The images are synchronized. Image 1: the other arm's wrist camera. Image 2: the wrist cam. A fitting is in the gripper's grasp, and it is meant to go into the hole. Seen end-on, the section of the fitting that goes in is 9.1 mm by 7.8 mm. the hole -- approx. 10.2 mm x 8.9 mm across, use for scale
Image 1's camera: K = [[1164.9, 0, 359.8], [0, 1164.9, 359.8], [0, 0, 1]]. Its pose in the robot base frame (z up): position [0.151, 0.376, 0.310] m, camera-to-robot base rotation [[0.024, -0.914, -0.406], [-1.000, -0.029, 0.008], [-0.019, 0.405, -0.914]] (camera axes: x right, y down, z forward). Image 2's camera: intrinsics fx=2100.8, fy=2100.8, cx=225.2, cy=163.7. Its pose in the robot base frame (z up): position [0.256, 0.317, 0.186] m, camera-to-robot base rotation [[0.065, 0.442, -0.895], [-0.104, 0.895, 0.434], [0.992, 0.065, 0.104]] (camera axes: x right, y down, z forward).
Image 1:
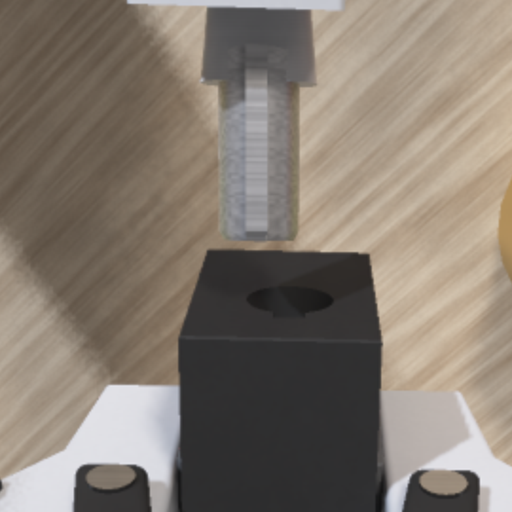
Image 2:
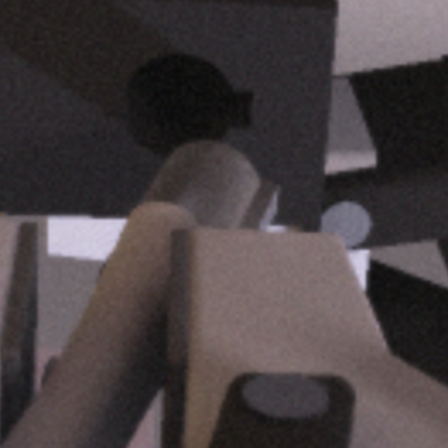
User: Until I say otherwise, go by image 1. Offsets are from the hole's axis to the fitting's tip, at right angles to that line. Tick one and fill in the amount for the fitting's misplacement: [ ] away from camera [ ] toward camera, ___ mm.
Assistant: Toward camera, 3 mm
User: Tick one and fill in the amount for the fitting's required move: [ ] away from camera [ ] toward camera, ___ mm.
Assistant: Away from camera, 3 mm
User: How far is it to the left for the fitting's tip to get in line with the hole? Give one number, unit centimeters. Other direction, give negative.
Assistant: -0.3
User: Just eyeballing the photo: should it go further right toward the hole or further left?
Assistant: It should go further right.
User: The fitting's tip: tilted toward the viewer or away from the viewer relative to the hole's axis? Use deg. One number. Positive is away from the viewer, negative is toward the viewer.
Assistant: -14
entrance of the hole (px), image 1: (290, 299)
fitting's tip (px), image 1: (258, 240)
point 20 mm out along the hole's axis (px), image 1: (293, 101)
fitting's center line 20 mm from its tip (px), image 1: (259, 29)
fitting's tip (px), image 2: (212, 182)
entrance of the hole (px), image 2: (178, 106)
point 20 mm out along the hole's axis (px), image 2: (176, 224)
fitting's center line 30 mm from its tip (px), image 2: (101, 387)
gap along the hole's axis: 0.7 cm
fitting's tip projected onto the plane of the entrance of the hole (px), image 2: (212, 144)
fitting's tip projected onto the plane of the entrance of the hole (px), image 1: (258, 307)
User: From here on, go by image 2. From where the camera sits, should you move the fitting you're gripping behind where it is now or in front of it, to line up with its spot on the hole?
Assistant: In front
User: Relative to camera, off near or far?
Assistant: Far
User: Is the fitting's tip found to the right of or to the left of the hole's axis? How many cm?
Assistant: right, 0.3 cm
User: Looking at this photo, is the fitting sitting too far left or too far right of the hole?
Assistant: It's sitting too far right.
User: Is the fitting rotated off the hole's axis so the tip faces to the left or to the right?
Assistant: right
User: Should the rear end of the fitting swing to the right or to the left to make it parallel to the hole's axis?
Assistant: right
